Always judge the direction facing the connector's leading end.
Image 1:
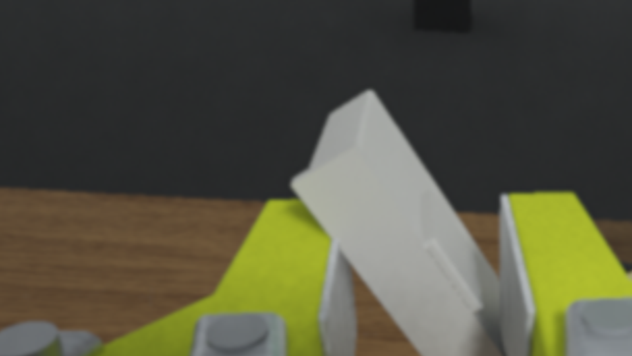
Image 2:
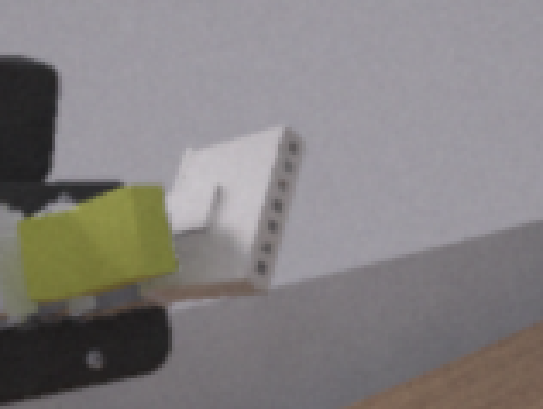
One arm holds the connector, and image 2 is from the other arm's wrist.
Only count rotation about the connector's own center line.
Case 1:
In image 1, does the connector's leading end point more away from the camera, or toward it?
away
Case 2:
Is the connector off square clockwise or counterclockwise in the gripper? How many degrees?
clockwise, 31°
